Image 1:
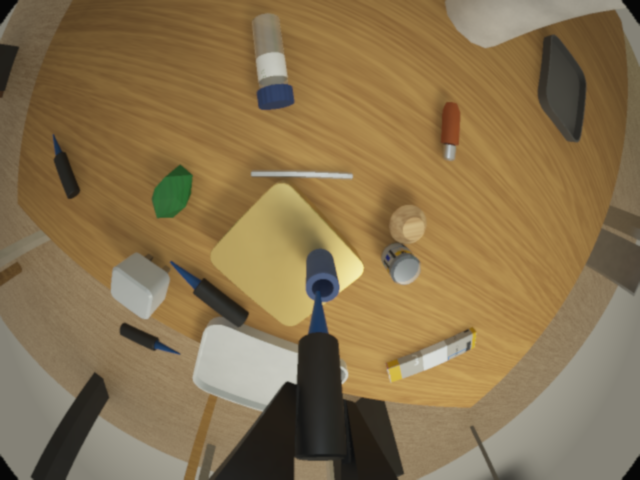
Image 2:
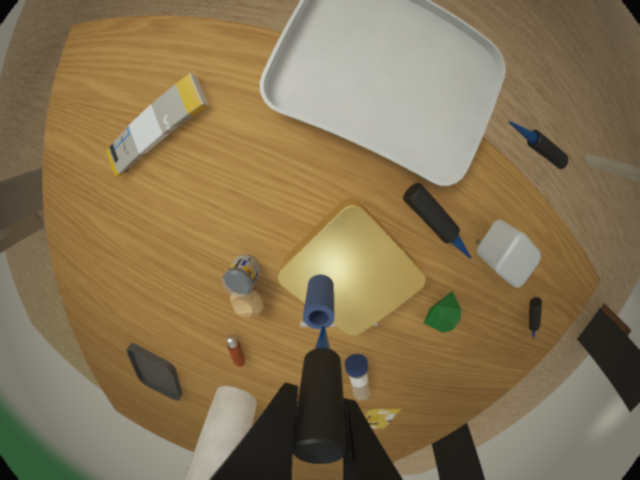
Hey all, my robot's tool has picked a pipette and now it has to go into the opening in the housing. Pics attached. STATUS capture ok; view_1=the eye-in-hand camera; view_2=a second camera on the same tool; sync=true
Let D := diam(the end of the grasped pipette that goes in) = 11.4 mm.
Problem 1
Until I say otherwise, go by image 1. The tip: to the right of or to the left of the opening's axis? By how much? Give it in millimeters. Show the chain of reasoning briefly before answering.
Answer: Tip at (317, 292), opening at (322, 288)
Gap along the axis ≈ 7.0 mm
Pushed straight in, it lands at (317, 285)
Its miss has a component of 5.1 px to the left
Scale that way ≈ 1.7 px/mm
Offset = 5.1 / 1.7 = 3.0 mm
Final answer: Left, 3.0 mm
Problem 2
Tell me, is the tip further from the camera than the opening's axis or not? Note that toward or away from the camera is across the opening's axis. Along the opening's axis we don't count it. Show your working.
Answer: Image 1: tip at (317, 292), opening at (322, 288)
Image 2: tip at (323, 327), opening at (318, 318)
Let g be the gap along the axis, d the offset away from image 1's camera, and s the offset to the right in image 1
s ≈ -3.0 mm
In image 1 it looks 1.8 mm out along the axis: 0.52 g + 0.85 d + 0.02 s = 1.8
In image 2 it looks 5.7 mm out along the axis: 0.67 g - 0.73 d + 0.14 s = 5.7
Solving: g = 6.9 mm, d = -2.0 mm
Final answer: No
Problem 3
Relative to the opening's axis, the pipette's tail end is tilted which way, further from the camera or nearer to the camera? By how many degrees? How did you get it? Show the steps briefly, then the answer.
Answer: Tip at (317, 292)
50 mm back along its center line: (319, 373)
If it were straight, that would be at (322, 359)
The difference has a component of 16.5 px further from the camera
At about 1.53 px/mm, that's 16.5 / 1.53 = 10.8 mm
Its tail end leans asin(10.8 / 50) = 12° that way, so its tip points nearer to the camera
Final answer: Further, 12°
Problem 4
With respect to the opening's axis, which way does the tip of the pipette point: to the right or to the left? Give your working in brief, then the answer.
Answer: Tip at (317, 292)
50 mm back along its center line: (319, 373)
If it were straight, that would be at (322, 359)
The difference has a component of 4.9 px to the left
At about 2.49 px/mm, that's 4.9 / 2.49 = 2.0 mm
Its tail end leans asin(2.0 / 50) = 2° that way, so its tip points to the right
Final answer: Right
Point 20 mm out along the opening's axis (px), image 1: (324, 308)
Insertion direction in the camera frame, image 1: [-0.04, -0.34, 0.94]
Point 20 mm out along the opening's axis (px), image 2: (317, 340)
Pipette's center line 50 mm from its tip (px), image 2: (321, 383)
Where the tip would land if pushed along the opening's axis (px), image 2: (323, 319)
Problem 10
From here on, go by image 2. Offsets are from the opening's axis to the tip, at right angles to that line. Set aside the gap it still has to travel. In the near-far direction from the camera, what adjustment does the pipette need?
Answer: Move it nearer the camera.
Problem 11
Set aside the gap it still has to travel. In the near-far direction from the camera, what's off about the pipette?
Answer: It's too far from the camera.
